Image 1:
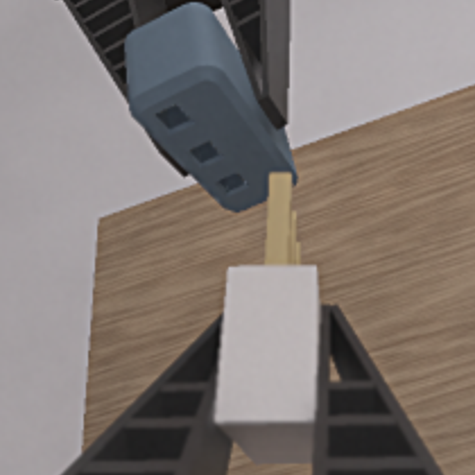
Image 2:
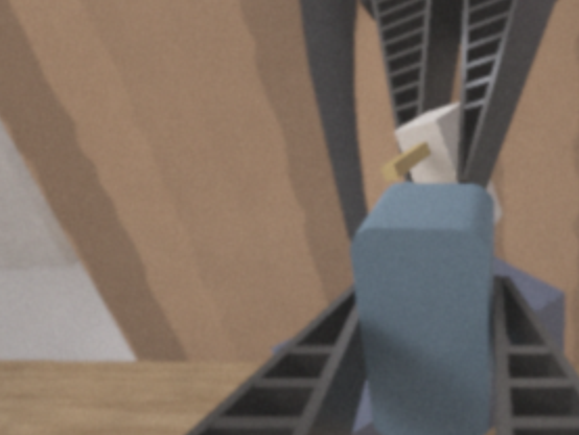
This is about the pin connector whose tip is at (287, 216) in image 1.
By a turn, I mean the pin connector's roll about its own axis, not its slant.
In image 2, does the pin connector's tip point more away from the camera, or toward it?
Toward
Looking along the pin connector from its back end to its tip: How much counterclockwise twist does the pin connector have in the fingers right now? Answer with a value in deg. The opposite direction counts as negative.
0
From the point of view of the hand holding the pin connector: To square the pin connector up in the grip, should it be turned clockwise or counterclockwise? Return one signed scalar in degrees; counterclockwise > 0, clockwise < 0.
0
